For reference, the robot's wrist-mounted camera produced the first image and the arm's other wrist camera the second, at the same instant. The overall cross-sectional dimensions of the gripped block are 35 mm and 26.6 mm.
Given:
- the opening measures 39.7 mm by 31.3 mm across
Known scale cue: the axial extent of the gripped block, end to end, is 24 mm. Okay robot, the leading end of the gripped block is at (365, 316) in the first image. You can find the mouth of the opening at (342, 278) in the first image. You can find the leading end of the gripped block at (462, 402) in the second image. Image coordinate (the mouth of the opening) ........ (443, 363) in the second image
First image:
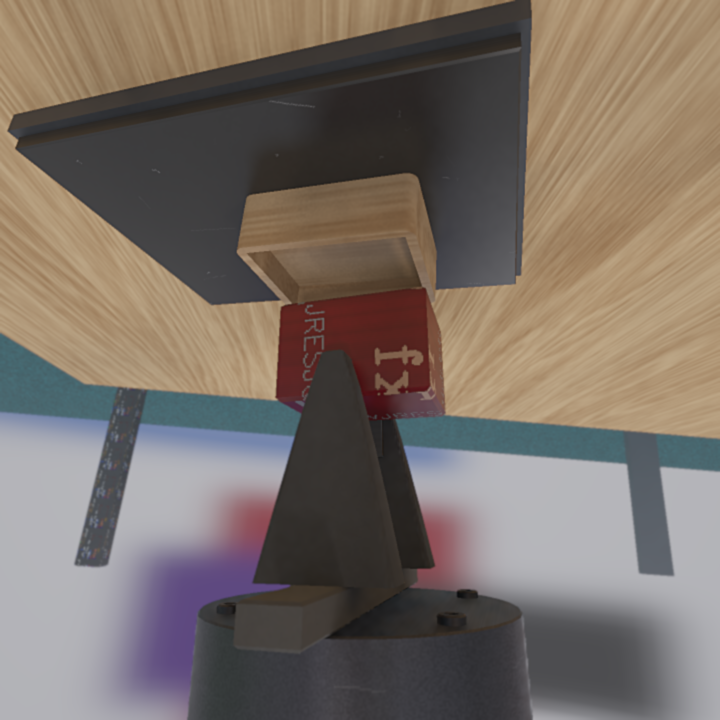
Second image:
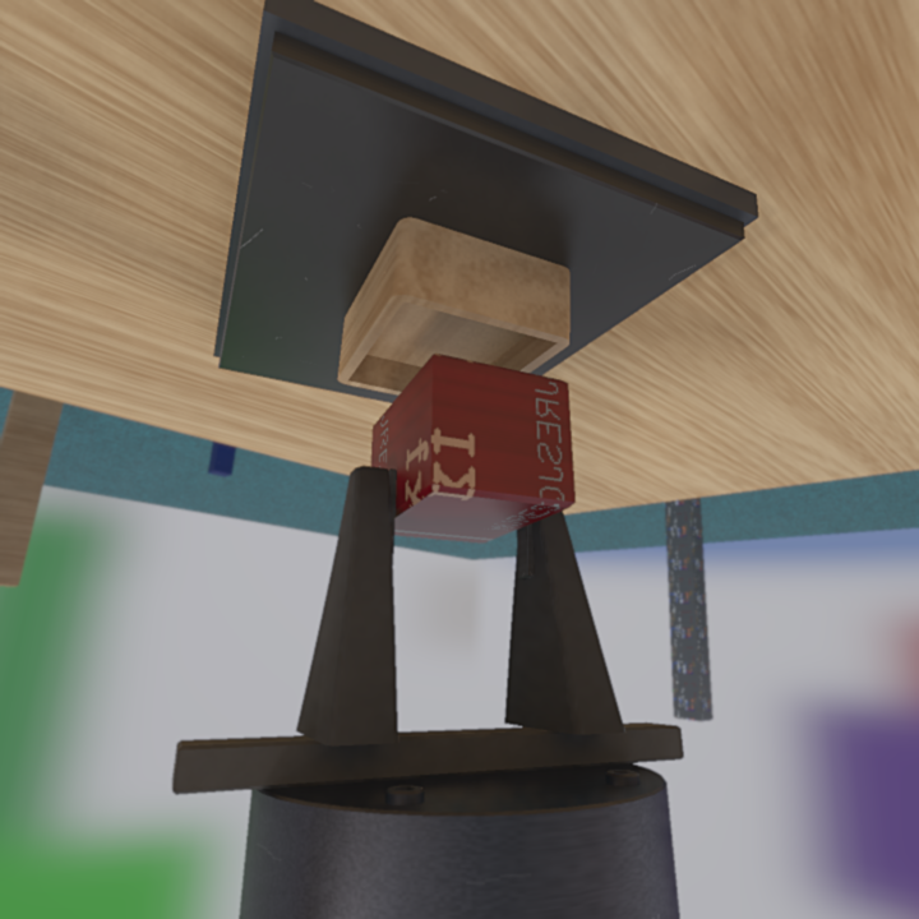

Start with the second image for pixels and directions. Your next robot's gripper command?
Swing the gripped block's back end 3° left and 3° farther from the camera, pivoting on its leading end. Move the gripped block 4.4 mm left and 5.2 mm farther from the camera. Then guide it straight in.
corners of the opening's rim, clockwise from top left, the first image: (246, 253), (405, 236), (427, 300), (296, 308)
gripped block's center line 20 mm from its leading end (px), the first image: (365, 392)
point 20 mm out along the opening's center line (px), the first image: (335, 349)
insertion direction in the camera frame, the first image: [0.07, -0.94, 0.33]
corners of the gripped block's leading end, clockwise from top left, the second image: (435, 352), (561, 379), (482, 438), (378, 421)
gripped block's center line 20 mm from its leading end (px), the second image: (462, 499)
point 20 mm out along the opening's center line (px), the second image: (437, 453)
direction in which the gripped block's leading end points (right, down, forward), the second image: [0.00, -0.95, 0.33]
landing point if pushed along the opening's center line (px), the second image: (465, 354)
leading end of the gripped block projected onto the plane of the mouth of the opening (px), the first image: (368, 280)
